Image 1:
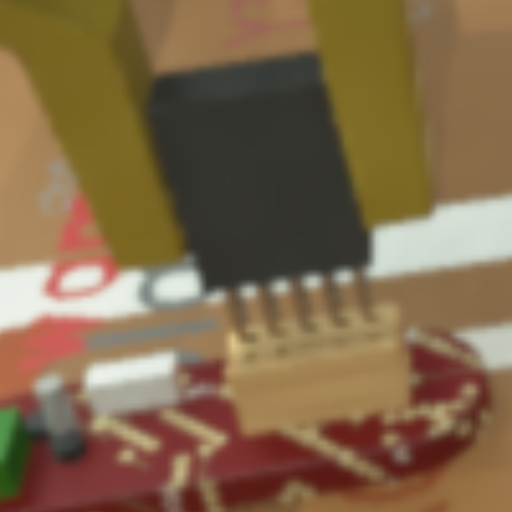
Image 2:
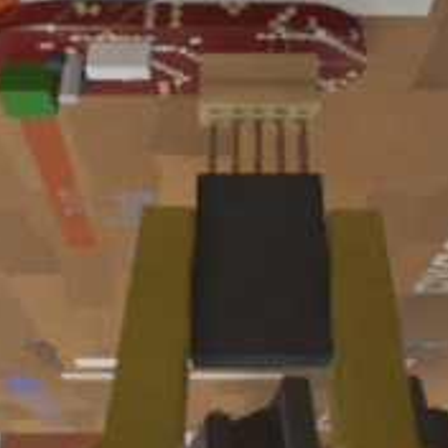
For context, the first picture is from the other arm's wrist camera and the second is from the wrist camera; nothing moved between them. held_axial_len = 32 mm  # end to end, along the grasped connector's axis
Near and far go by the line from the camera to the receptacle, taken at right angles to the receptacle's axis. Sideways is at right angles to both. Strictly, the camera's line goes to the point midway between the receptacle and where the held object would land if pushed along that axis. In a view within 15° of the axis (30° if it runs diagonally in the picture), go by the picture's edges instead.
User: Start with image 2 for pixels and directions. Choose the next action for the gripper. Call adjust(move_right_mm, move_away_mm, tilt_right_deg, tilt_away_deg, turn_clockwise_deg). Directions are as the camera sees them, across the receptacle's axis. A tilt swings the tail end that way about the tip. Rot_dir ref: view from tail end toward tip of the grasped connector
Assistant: adjust(0.2, 0.0, 0, 0, 0)
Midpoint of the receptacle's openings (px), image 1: (312, 336)
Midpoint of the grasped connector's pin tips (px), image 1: (306, 321)
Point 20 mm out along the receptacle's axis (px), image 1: (272, 189)
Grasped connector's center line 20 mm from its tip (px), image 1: (265, 172)
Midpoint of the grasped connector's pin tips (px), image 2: (257, 131)
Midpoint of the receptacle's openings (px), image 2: (258, 117)
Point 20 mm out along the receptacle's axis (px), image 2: (260, 250)
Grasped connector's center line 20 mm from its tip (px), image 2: (259, 267)
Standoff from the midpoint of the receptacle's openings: 2.3 mm
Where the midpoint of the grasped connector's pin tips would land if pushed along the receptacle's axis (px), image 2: (257, 117)
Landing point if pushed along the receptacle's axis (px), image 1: (310, 336)
